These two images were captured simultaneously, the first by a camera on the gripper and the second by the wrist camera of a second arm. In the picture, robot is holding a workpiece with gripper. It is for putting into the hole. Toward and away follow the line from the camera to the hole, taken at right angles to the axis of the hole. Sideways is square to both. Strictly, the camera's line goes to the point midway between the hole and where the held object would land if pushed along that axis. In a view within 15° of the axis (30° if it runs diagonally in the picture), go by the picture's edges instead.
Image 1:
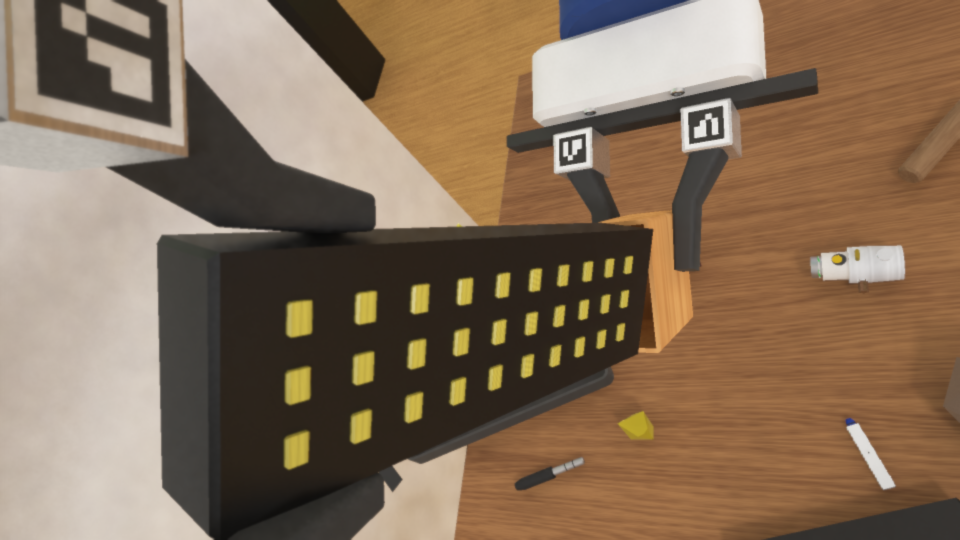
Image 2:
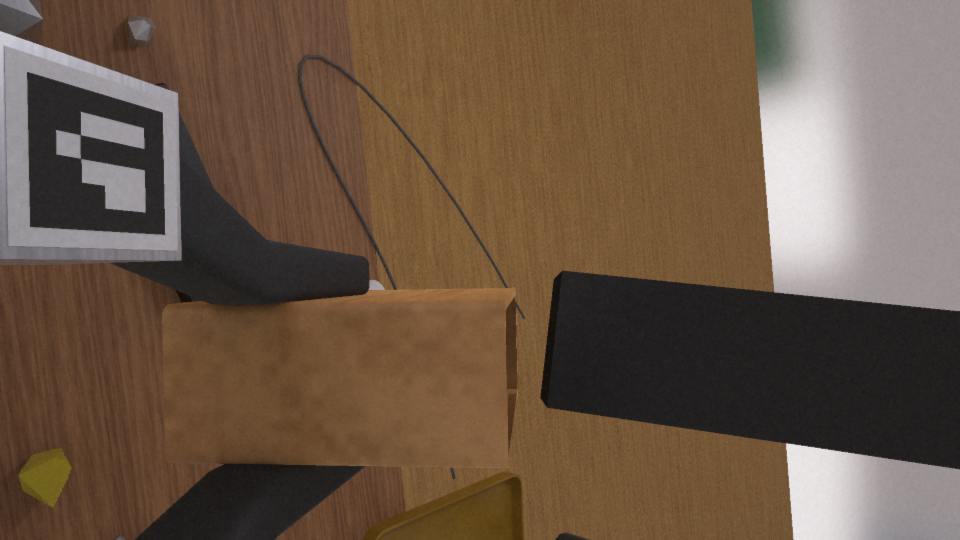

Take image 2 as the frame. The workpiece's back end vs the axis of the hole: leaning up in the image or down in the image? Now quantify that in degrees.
8° down
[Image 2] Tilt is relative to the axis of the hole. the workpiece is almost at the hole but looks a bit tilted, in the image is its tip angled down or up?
its tip is angled up.
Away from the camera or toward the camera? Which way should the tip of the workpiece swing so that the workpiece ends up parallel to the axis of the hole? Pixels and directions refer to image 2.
toward
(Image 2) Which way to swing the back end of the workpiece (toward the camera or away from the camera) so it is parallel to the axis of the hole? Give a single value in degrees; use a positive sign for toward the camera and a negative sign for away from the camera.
-4
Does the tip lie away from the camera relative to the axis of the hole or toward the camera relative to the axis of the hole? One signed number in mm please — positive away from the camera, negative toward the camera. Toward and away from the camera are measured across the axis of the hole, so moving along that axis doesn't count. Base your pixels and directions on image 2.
-1.9
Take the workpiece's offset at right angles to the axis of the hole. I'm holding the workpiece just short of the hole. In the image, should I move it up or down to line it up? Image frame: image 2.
down
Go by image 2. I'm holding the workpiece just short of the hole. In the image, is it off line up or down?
up
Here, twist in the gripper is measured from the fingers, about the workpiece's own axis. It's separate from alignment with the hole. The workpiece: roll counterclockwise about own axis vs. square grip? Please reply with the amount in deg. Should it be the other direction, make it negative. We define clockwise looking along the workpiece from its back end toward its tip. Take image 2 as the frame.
-10
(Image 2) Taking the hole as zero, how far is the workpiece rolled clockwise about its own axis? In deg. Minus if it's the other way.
11
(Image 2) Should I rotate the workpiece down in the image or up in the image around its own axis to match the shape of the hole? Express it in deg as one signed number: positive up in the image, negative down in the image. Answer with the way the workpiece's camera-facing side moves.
-11
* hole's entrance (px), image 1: (620, 288)
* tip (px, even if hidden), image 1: (620, 287)
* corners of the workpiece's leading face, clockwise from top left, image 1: (604, 226), (651, 231), (636, 349), (592, 337)
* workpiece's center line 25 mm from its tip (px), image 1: (582, 295)
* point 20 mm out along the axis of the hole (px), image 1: (600, 299)
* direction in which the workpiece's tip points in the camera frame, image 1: [0.65, -0.08, 0.76]
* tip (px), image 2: (551, 346)
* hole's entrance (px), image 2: (512, 358)
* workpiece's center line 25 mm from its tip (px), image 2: (705, 365)
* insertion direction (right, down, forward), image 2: [-0.99, 0.02, 0.10]
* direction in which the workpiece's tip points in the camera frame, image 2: [-0.98, -0.10, 0.19]
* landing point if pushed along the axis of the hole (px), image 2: (512, 346)
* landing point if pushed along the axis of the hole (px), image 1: (626, 283)
